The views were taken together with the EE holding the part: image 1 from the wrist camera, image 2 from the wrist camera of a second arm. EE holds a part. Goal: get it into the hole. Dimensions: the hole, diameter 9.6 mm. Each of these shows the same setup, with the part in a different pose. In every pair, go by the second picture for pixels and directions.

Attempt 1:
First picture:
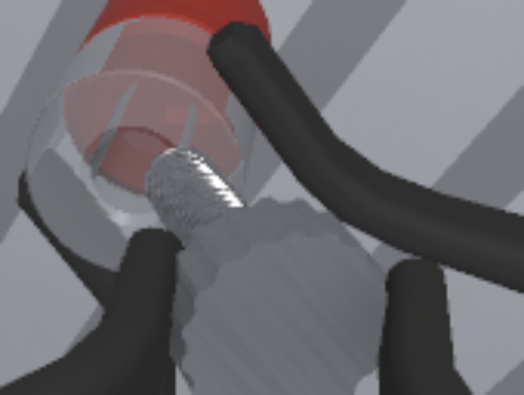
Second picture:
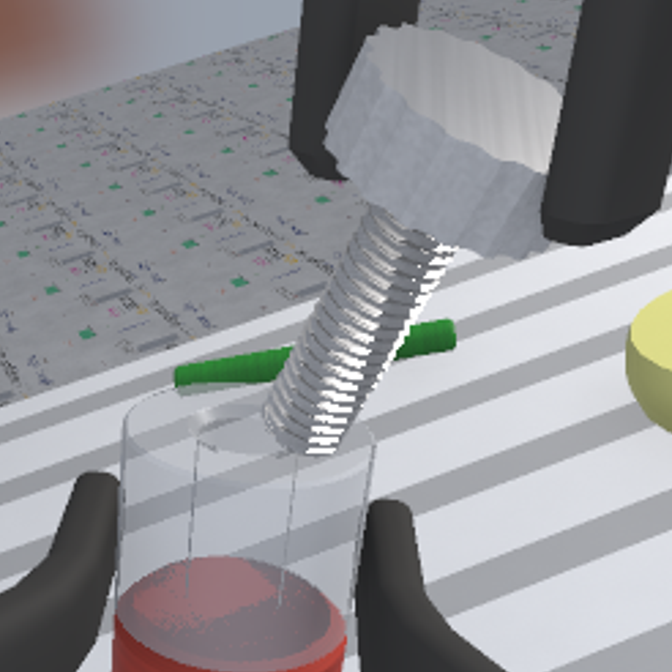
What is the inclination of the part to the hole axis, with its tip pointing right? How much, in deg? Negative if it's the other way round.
-18
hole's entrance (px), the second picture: (249, 428)
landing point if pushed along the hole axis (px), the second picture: (297, 444)
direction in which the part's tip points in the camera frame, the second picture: [-0.34, 0.65, 0.68]

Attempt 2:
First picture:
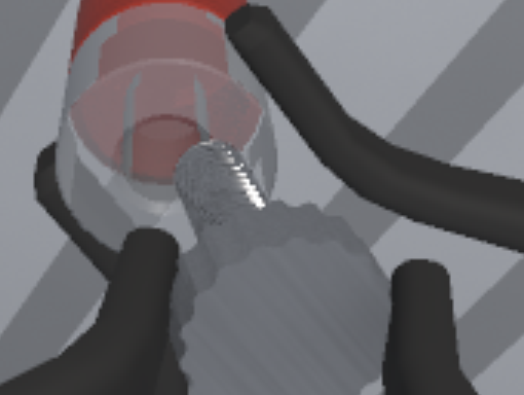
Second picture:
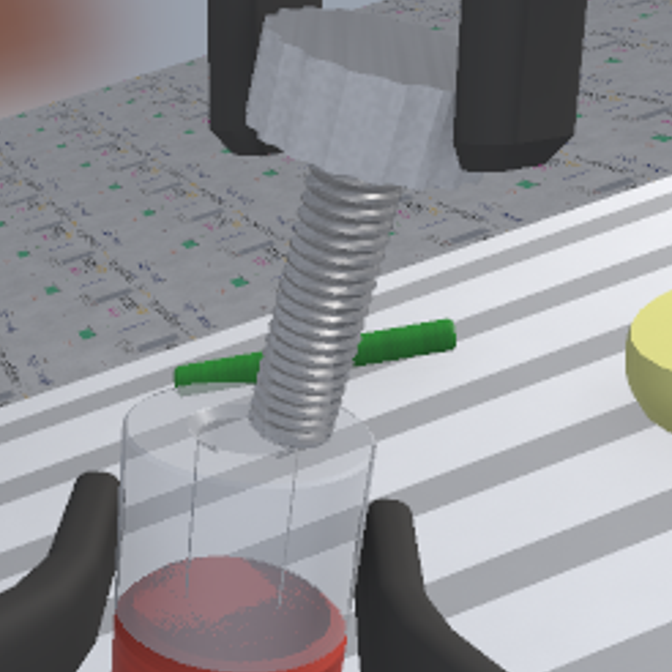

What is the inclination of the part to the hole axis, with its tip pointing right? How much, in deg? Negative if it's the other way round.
-7
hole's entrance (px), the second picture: (249, 428)
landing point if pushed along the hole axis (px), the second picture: (287, 444)
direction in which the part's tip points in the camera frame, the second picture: [-0.17, 0.79, 0.59]

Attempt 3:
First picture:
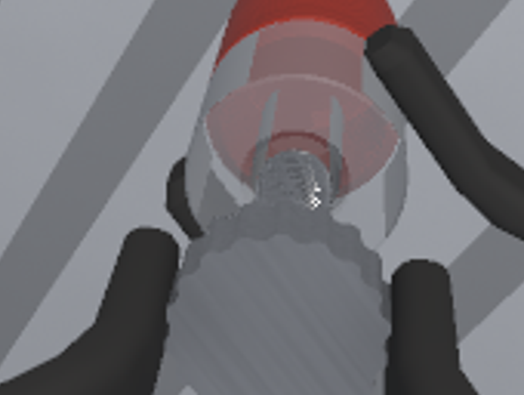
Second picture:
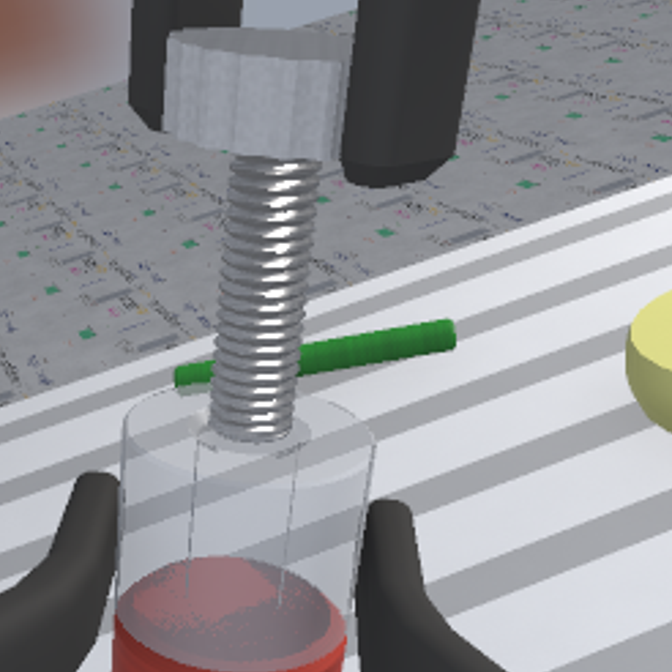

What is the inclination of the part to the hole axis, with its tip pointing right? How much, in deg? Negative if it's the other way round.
0
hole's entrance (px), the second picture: (249, 428)
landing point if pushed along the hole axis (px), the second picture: (249, 428)
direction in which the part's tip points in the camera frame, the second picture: [-0.06, 0.87, 0.48]
